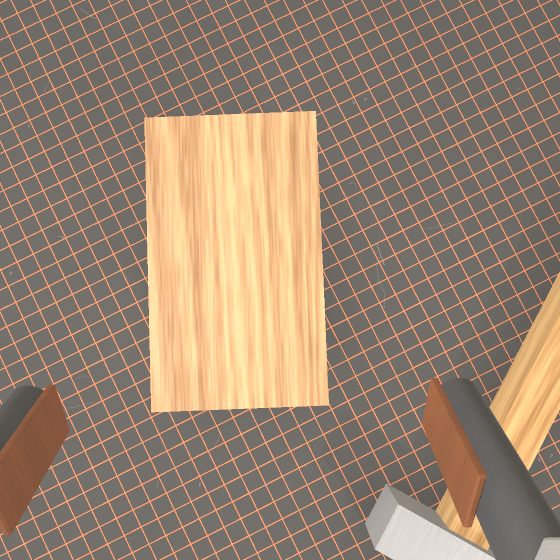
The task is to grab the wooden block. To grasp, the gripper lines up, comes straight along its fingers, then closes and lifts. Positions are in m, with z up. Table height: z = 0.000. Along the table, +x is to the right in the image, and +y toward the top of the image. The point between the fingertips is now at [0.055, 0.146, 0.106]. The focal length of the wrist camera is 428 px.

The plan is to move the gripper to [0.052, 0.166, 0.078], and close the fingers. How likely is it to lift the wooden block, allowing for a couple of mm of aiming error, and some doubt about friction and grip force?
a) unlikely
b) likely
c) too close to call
b
